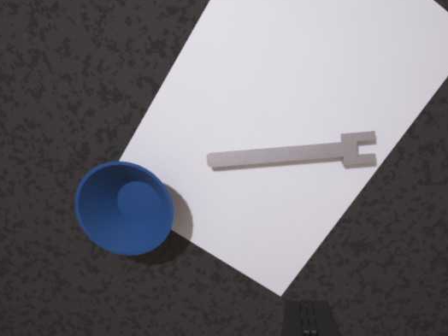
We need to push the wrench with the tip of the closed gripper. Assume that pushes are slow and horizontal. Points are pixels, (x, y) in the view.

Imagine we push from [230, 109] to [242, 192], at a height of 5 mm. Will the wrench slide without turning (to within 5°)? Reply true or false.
false
